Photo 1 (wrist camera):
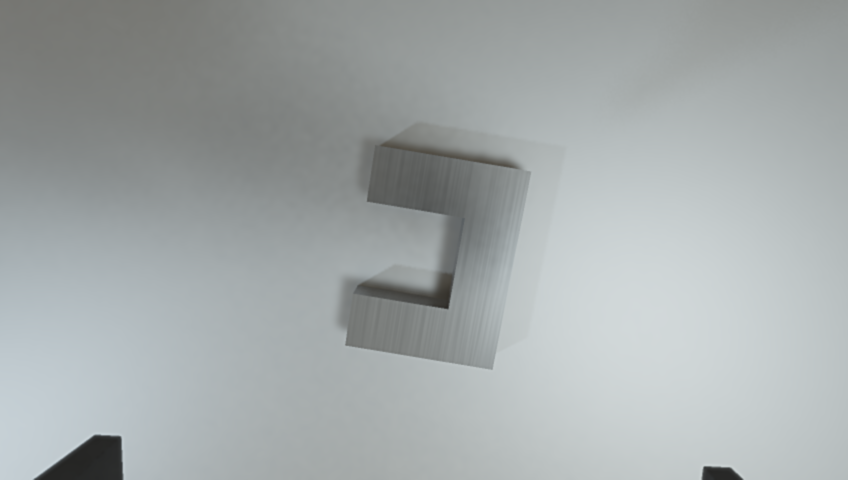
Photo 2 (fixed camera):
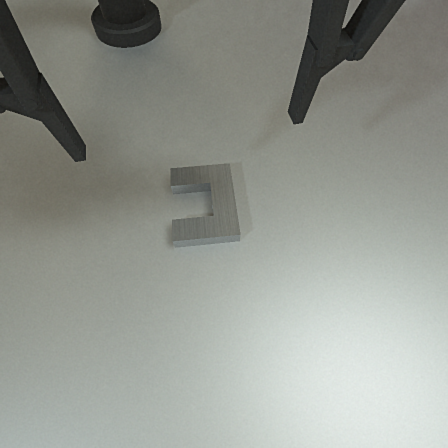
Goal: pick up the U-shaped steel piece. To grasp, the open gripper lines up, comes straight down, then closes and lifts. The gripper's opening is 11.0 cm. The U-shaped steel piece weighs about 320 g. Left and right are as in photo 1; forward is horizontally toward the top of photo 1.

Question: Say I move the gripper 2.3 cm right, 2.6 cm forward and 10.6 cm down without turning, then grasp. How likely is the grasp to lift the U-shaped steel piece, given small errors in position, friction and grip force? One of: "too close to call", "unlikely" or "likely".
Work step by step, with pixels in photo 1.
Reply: Open fingertips: (337, 241) and (631, 255)
Their height above the table: 0.8 cm
Way in: clear.
The fingers overlap it by 0.5 cm from their tips.
Width at the pads: 2.0 cm
Once gripped, the pads press on it about 5° from head-on.
Weight: about 320 g
Center of mass: (446, 259), 1.6 cm horizontally from the middle of where it's gripped
The pads can hold that.
Answer: likely

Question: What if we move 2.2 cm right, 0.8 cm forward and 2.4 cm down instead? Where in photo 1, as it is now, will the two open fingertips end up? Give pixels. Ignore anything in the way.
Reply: (272, 373) and (750, 397)

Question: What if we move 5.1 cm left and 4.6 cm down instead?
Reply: (32, 367) and (430, 387)

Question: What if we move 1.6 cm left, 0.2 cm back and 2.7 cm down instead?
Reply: (120, 404) and (576, 428)
